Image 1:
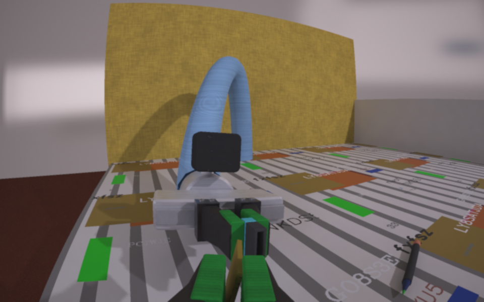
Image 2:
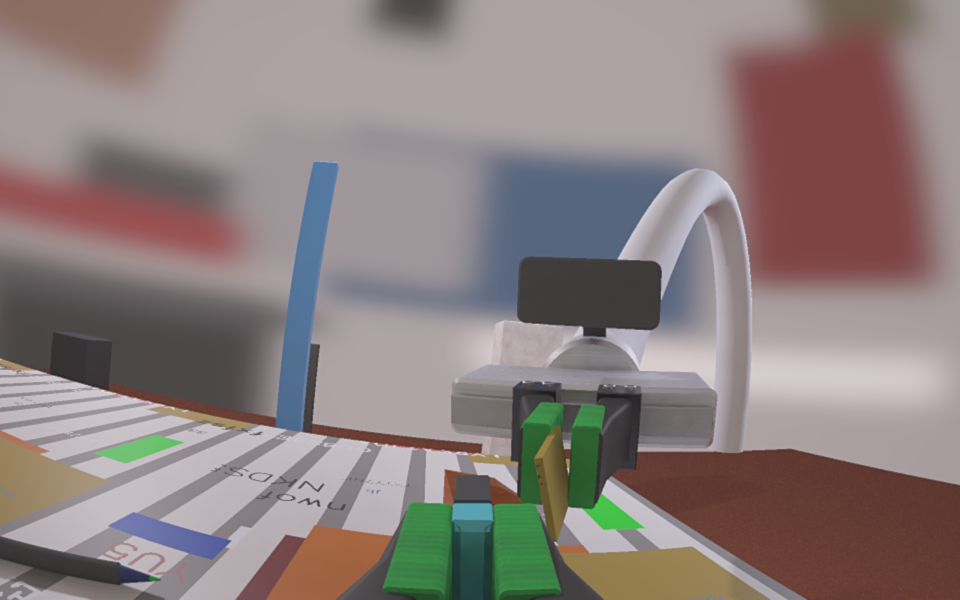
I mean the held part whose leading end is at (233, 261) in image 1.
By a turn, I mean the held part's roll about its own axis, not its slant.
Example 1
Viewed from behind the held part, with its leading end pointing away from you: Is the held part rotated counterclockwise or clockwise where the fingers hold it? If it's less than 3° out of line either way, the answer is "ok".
Clockwise
